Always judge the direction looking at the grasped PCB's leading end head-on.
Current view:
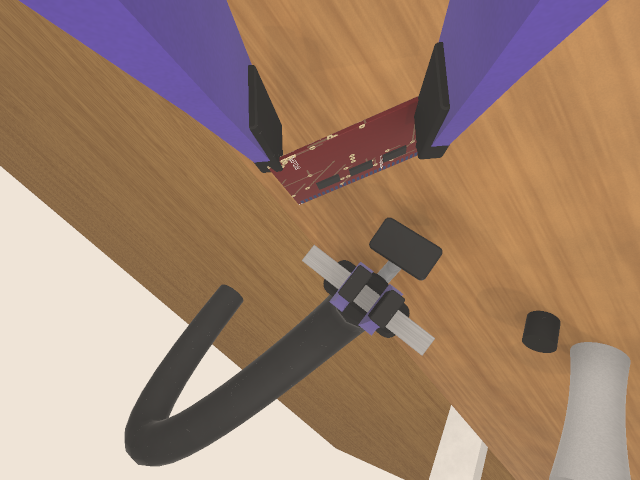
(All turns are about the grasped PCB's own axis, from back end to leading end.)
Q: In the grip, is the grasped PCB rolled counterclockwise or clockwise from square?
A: Clockwise
